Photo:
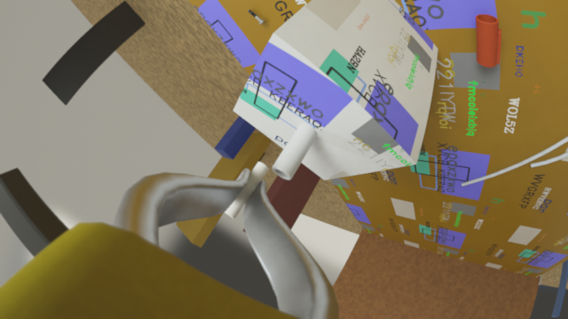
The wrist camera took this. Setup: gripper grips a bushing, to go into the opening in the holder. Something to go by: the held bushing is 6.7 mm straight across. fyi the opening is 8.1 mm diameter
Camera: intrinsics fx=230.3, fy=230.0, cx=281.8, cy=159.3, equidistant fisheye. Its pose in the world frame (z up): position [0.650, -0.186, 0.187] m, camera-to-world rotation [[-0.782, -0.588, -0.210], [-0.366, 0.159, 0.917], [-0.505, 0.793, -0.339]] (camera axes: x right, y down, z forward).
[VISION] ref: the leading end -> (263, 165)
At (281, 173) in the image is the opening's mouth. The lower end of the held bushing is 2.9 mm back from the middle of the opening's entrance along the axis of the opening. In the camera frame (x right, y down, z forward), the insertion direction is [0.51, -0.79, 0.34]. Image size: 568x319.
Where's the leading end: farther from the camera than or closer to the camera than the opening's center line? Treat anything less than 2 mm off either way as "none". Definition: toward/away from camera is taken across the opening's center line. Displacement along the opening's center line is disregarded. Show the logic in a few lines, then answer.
Leading end at (263, 165), opening at (281, 173)
Gap along the axis ≈ 2.9 mm
Pushed straight in, it lands at (266, 161)
Its miss has a component of 2.6 px closer to the camera
Scale that way ≈ 0.54 px/mm
Offset = 2.6 / 0.54 = 4.8 mm
Final answer: Closer
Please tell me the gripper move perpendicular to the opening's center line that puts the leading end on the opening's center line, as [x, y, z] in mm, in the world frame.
[-11.2, 2.5, 0.0]
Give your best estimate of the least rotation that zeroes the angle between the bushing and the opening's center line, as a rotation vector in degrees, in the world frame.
[0, -1, 0]
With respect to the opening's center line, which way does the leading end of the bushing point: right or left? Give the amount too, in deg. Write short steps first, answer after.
Leading end at (263, 165)
30 mm back along its center line: (230, 213)
If it were straight, that would be at (231, 213)
The difference has a component of 1.3 px left
At about 2.01 px/mm, that's 1.3 / 2.01 = 0.6 mm
Its back end leans asin(0.6 / 30) = 1° that way, so its leading end points right
Final answer: Right, 1 degree
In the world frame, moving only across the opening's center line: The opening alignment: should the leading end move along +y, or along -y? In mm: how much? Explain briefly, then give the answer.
Move right ≈ 10.5 mm, along [-0.98, -0.21, 0.00]
Move farther from the camera ≈ 4.8 mm, along [-0.21, 0.98, 0.00]
y: 10.5 × -0.21 + 4.8 × 0.98 = 2.5 mm
Final answer: +y, 2.5 mm
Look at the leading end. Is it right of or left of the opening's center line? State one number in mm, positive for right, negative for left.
-10.5
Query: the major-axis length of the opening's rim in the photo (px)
15 px
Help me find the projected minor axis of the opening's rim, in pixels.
4 px
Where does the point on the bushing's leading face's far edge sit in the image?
(262, 167)
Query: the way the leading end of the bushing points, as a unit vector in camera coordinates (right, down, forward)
[0.52, -0.78, 0.34]
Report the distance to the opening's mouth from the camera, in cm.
12.6 cm
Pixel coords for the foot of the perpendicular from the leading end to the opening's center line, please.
(278, 178)
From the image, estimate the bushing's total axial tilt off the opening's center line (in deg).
1 degree
